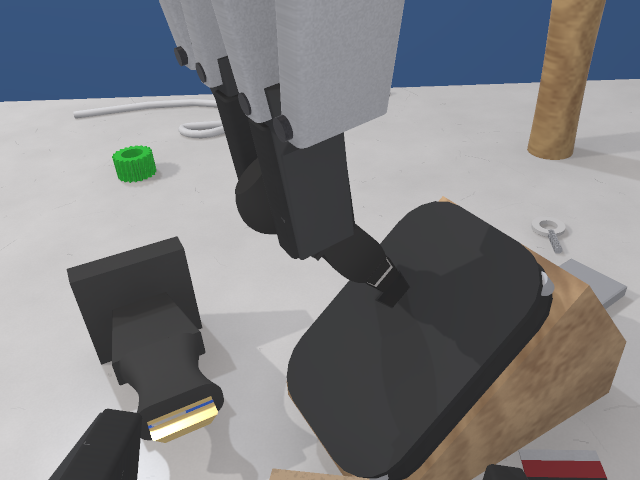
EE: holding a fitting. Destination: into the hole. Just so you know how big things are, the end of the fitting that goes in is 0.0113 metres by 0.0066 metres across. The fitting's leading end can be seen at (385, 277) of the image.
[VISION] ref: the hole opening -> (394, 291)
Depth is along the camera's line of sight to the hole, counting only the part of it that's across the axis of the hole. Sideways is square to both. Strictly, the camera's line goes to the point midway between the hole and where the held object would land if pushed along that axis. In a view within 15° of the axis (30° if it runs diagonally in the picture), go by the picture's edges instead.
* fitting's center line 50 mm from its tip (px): (301, 212)
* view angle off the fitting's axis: 33.2 degrees
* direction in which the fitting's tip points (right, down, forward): [0.53, 0.39, 0.76]
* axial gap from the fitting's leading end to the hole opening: 2.5 mm
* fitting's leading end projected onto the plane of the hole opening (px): (389, 280)
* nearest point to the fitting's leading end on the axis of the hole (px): (390, 288)
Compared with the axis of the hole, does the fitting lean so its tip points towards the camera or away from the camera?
away
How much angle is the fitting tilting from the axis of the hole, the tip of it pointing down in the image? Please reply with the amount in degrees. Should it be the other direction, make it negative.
-0.4
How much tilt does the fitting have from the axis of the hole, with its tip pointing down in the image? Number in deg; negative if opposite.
-0.4
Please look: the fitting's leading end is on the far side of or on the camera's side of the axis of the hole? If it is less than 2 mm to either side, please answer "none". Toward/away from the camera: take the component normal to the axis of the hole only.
far side
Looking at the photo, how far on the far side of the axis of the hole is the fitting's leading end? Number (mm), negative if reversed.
4.2
